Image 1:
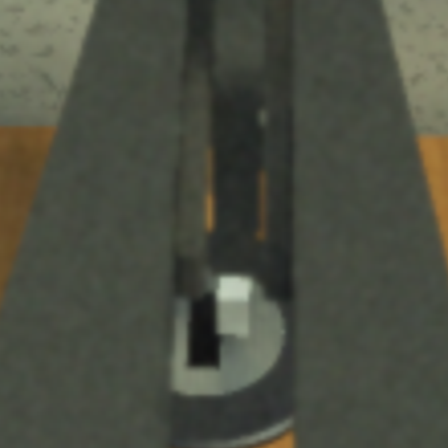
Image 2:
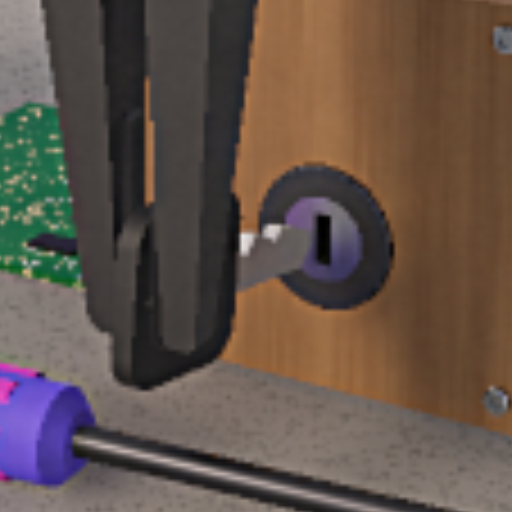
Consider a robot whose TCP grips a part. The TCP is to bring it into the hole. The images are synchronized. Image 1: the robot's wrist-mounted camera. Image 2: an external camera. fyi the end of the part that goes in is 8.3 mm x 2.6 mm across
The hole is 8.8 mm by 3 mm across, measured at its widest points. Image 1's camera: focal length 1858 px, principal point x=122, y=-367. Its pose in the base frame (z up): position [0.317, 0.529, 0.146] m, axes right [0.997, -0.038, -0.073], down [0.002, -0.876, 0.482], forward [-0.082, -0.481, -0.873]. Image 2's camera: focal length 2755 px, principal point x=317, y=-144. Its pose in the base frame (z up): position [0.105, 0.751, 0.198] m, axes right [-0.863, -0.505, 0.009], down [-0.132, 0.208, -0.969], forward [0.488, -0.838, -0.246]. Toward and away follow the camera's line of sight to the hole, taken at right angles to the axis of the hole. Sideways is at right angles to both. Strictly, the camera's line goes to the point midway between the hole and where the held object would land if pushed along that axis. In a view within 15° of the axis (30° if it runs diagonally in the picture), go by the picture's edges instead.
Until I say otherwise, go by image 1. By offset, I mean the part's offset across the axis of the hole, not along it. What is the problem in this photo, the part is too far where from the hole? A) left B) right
B

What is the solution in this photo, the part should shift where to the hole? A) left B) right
A

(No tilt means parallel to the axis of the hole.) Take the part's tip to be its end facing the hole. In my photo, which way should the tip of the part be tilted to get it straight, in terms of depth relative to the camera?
Toward the camera

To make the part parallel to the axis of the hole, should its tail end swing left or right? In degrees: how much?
Left, 1°

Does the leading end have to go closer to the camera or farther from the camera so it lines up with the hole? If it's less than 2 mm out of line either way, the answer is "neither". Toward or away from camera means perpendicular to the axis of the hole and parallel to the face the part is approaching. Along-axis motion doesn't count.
neither

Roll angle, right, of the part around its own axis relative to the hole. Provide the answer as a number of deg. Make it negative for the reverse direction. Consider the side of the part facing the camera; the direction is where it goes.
0
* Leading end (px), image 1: x=233, y=322
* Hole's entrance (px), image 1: x=204, y=329
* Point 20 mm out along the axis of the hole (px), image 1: x=200, y=166
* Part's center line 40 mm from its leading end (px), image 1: x=240, y=14
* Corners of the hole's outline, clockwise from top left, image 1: x=189, y=290, x=222, y=291, x=220, y=370, x=185, y=368
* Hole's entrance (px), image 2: x=322, y=239
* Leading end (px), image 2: x=304, y=237
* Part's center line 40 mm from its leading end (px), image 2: x=162, y=292
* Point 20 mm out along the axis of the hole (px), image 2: x=257, y=281
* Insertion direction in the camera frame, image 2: [0.50, -0.21, 0.84]
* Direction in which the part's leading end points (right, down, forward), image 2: [0.52, -0.09, 0.85]
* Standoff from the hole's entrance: 1.3 mm
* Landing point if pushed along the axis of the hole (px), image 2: x=308, y=234
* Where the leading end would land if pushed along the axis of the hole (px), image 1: x=233, y=332
